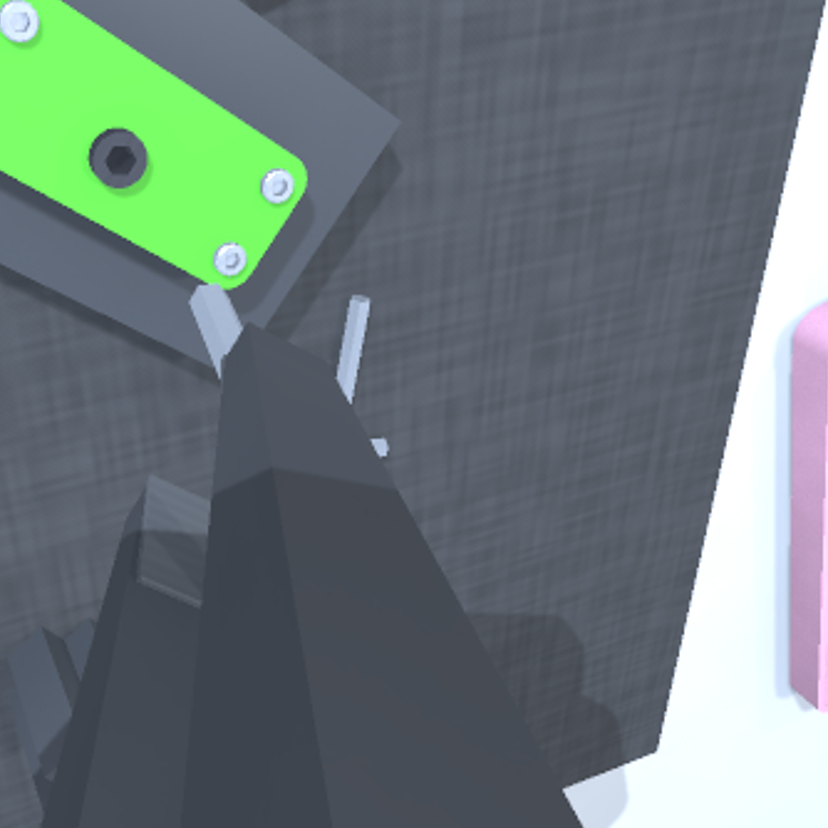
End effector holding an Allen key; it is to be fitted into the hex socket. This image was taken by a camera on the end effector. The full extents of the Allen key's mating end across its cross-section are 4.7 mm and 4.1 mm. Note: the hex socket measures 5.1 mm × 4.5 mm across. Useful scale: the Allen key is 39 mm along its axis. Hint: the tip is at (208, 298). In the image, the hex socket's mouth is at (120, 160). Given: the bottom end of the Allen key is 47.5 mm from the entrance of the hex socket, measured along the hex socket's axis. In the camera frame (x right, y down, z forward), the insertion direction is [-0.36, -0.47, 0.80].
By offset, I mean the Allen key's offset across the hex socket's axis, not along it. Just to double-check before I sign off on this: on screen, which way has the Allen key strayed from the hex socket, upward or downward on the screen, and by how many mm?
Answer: Downward, 2.4 mm
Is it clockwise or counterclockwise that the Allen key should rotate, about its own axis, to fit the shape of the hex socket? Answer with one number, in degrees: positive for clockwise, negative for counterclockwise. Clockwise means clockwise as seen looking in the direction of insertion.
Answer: +8
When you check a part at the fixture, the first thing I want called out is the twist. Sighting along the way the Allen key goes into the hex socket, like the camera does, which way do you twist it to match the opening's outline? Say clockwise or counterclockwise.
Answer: clockwise
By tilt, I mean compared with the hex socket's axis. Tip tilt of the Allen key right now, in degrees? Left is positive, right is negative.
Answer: -8°
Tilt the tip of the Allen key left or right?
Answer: Left
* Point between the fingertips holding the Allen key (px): (222, 436)
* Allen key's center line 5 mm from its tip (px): (217, 320)
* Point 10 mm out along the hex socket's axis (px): (140, 180)
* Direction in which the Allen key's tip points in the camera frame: [-0.22, -0.58, 0.78]
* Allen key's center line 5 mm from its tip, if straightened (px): (223, 315)
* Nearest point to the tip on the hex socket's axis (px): (237, 275)
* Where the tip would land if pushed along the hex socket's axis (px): (98, 178)
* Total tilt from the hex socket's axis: 10°
